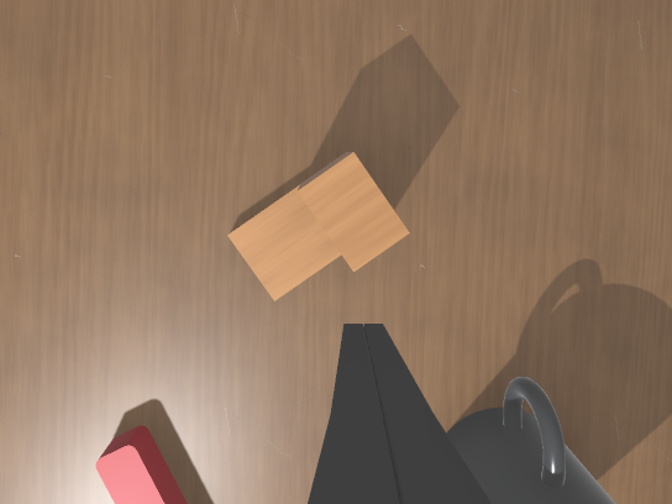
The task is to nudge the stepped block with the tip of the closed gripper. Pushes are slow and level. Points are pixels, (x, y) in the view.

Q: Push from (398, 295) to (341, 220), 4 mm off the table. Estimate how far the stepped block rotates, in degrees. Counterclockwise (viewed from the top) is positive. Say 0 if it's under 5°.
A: 0
